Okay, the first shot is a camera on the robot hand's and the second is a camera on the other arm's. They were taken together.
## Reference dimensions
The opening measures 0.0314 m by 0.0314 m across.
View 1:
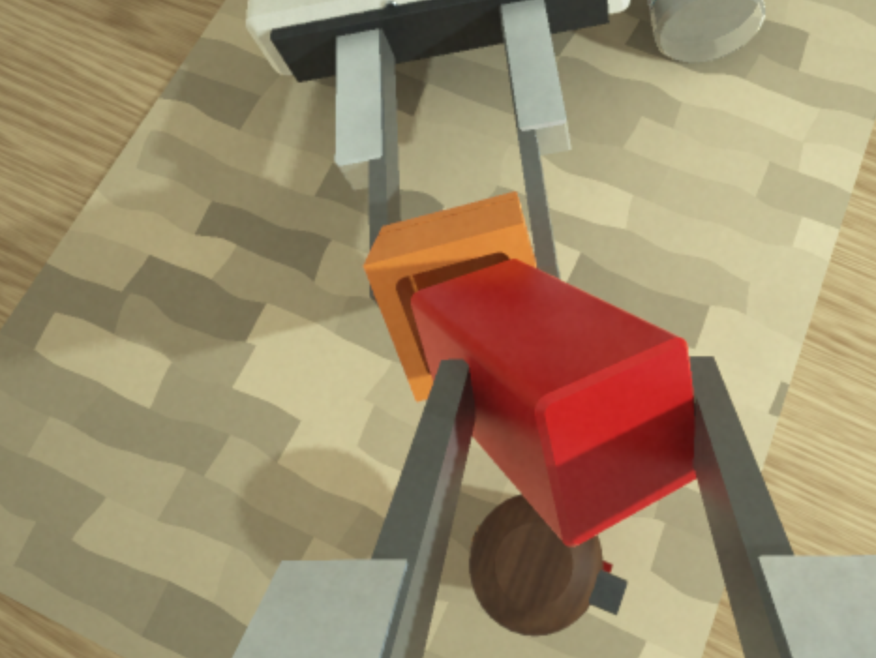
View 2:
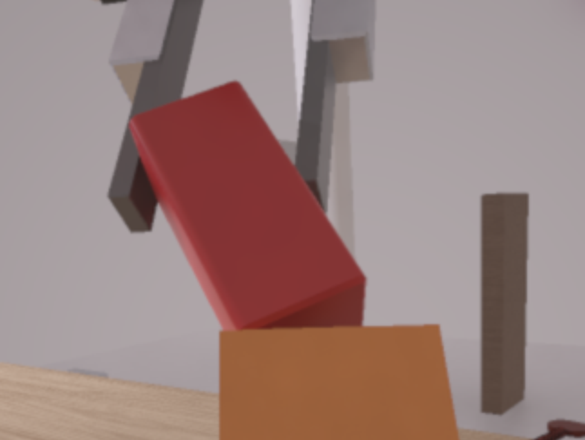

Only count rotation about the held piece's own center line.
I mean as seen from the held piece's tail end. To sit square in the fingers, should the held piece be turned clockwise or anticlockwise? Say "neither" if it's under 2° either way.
Clockwise
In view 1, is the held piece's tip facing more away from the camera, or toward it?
Away
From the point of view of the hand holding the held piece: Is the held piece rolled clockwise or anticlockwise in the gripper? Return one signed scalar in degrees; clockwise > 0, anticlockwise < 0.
-10
